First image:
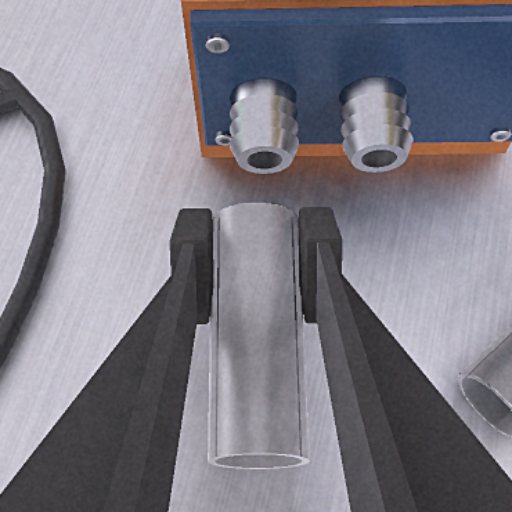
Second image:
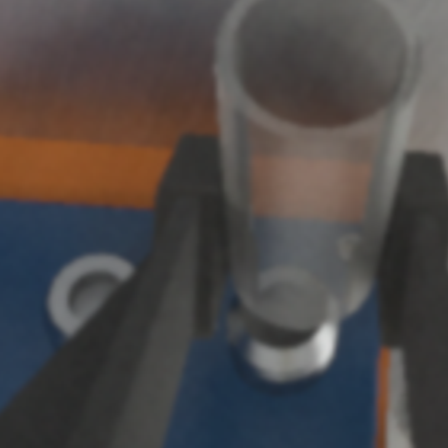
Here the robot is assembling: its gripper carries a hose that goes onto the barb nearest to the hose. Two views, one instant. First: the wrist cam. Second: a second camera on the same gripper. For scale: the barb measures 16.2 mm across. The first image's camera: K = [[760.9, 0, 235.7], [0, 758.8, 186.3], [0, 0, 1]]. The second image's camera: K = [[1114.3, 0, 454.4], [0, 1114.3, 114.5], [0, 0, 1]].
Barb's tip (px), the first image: (264, 160)
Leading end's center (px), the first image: (255, 221)
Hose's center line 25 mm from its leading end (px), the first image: (256, 330)
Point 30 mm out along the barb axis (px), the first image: (267, 283)
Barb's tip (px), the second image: (284, 307)
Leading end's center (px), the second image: (304, 260)
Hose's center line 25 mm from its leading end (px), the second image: (310, 175)
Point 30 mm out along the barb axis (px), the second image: (288, 220)
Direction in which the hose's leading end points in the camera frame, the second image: [-0.15, 0.50, 0.86]
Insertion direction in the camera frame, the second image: [-0.15, 0.50, 0.86]
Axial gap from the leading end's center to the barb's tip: 15 mm
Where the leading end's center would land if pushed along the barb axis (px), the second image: (300, 299)
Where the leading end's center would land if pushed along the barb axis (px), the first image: (254, 163)

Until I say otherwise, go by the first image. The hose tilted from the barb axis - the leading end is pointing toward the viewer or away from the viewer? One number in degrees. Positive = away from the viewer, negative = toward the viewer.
0

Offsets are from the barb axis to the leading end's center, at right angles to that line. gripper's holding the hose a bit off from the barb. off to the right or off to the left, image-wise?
to the left

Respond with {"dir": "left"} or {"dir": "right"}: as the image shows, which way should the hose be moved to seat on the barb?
{"dir": "right"}

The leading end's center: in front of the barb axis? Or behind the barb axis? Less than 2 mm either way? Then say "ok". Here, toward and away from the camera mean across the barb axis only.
ok

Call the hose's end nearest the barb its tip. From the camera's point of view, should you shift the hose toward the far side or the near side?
The near side
